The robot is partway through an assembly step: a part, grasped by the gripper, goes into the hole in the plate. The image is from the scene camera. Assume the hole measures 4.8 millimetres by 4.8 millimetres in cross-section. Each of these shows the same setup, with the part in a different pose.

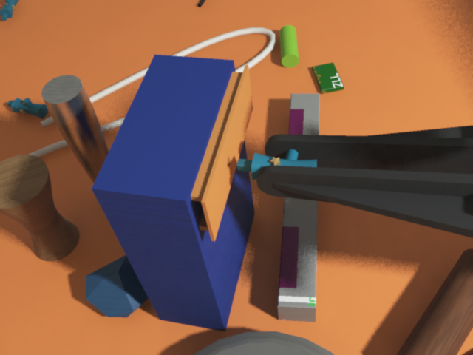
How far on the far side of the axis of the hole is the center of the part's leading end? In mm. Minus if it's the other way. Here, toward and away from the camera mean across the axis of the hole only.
0.0
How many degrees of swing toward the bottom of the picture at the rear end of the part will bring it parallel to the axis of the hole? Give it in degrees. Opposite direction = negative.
+0.1
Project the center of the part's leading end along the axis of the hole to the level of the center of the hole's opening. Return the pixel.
(228, 163)
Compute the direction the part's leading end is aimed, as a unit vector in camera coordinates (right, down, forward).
[-0.97, -0.11, 0.22]

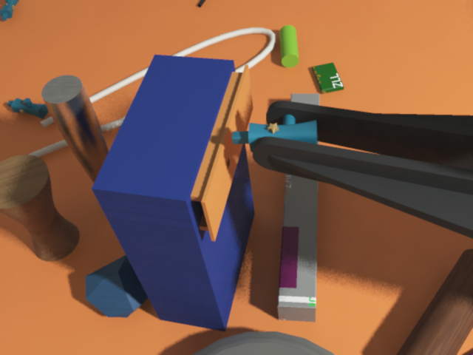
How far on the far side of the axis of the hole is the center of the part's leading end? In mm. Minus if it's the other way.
-17.7
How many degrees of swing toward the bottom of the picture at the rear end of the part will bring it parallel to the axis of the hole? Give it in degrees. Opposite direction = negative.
+7.7
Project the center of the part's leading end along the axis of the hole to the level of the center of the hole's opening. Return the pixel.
(221, 136)
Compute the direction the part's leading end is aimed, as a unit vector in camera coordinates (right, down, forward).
[-0.98, 0.02, 0.17]

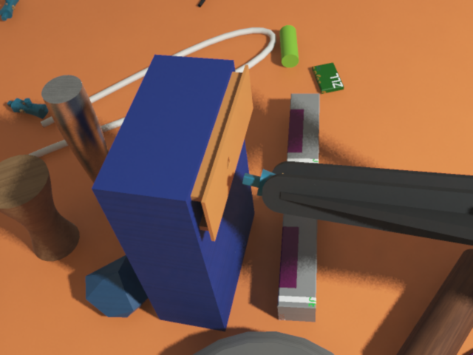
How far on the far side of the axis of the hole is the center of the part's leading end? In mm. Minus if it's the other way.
-4.5
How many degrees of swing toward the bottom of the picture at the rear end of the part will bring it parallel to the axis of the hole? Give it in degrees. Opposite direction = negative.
-6.6
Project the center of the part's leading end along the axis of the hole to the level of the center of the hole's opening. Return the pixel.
(224, 176)
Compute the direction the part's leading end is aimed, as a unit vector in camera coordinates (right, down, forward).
[-0.97, -0.23, 0.07]

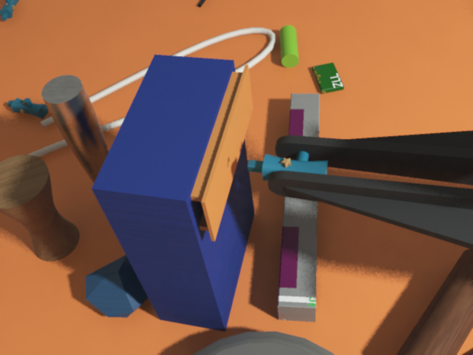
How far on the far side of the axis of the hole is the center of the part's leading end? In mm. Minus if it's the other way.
0.0
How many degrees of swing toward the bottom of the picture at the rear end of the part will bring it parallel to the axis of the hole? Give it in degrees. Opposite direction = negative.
0.0
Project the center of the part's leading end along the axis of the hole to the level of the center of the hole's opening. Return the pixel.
(228, 163)
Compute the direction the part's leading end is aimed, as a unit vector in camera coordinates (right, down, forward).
[-0.97, -0.12, 0.22]

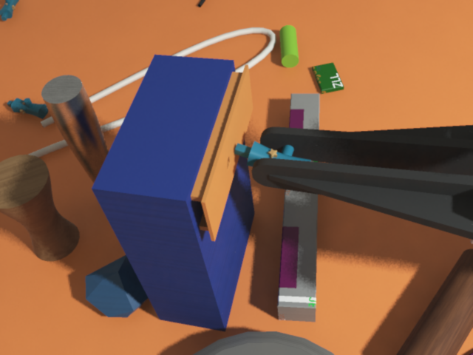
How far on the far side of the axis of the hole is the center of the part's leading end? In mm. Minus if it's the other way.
+8.4
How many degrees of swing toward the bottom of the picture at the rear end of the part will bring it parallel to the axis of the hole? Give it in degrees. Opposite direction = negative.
-12.3
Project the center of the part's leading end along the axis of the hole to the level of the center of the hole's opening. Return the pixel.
(234, 148)
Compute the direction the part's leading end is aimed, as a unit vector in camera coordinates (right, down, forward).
[-0.94, -0.32, 0.10]

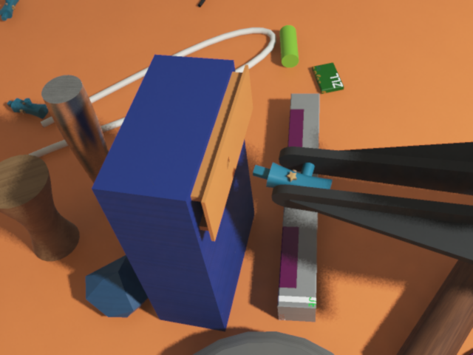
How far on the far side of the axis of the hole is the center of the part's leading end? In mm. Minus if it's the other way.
+2.1
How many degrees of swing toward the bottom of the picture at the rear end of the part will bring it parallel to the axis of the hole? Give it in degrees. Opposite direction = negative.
-9.6
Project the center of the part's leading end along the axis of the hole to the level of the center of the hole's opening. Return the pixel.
(229, 167)
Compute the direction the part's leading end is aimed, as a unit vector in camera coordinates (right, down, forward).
[-0.95, -0.28, 0.11]

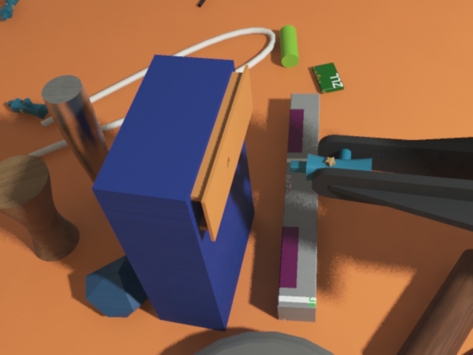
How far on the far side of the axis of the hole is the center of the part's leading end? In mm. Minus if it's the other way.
+2.3
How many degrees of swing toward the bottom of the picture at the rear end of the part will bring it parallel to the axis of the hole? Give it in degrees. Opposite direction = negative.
+2.2
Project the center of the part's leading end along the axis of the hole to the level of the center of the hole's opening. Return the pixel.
(230, 159)
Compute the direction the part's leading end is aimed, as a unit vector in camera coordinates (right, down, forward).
[-0.97, -0.08, 0.21]

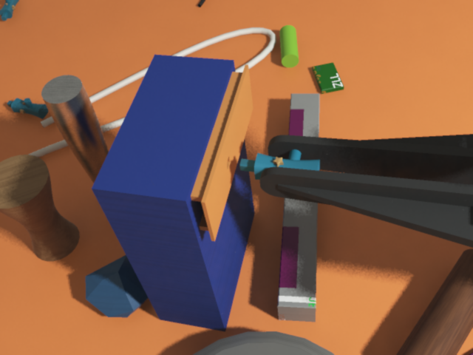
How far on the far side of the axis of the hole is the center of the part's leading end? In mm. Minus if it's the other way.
0.0
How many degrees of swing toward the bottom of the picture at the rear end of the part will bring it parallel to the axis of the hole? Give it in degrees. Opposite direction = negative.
0.0
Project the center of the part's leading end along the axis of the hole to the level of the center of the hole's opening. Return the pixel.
(228, 163)
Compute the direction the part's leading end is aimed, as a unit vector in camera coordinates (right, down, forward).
[-0.97, -0.12, 0.22]
